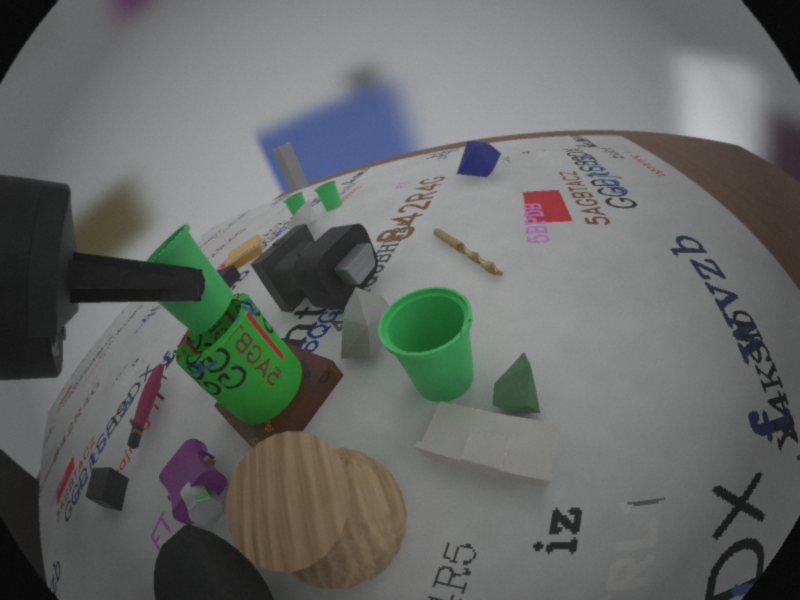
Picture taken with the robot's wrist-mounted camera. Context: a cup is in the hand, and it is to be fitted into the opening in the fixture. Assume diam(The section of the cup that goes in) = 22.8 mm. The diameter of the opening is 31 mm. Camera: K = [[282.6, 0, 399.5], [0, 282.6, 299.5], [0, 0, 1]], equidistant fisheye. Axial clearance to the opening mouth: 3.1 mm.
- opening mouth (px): (210, 326)
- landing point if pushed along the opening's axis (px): (216, 316)
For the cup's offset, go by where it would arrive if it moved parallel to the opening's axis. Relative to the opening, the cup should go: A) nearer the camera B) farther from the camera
A
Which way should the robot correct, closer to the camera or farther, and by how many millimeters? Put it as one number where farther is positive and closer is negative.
-3 mm
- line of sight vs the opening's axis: 70°
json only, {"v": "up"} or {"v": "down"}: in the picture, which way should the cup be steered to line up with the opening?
{"v": "down"}
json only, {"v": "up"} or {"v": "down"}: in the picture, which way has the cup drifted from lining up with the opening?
{"v": "up"}
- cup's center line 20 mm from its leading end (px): (177, 274)
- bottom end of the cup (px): (211, 310)
